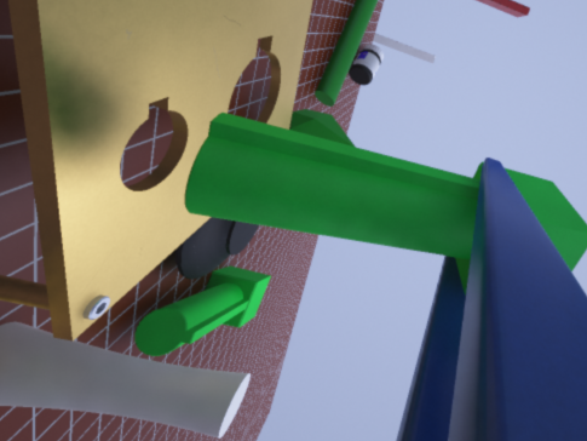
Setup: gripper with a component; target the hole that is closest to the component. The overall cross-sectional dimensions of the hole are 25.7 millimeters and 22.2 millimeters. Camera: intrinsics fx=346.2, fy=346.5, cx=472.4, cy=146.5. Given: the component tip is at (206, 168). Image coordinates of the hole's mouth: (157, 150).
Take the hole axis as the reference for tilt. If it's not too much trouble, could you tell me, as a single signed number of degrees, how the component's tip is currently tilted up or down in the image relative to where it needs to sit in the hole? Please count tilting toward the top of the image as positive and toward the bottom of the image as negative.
-5°
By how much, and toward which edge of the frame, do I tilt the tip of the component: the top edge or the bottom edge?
5° toward the top edge
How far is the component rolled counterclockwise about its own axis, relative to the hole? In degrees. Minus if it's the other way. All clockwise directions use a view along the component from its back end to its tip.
-2
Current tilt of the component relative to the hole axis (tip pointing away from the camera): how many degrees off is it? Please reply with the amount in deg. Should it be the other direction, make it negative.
-10
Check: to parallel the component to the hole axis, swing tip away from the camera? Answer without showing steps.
Yes
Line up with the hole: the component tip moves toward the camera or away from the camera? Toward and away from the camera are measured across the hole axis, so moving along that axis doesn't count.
Away
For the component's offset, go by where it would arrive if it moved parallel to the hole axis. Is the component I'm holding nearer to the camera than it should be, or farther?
It's nearer than it should be.
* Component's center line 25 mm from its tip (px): (315, 191)
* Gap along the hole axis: 17 mm
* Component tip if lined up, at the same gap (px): (226, 170)
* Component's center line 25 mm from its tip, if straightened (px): (311, 198)
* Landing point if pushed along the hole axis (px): (128, 146)
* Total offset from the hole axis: 10 mm
